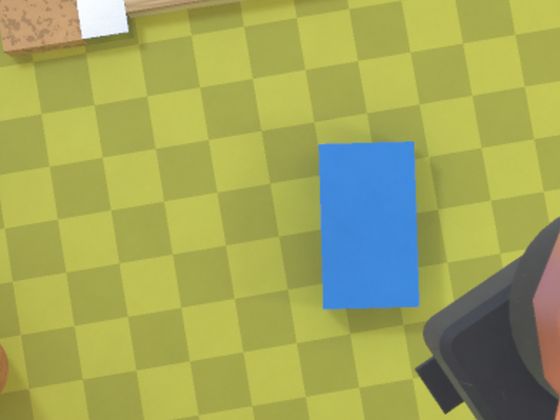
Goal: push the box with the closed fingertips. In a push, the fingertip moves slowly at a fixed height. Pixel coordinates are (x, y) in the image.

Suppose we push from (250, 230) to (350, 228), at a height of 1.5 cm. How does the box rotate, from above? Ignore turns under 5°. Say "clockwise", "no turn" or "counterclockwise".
no turn

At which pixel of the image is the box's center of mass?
(368, 226)

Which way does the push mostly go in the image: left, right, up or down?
right
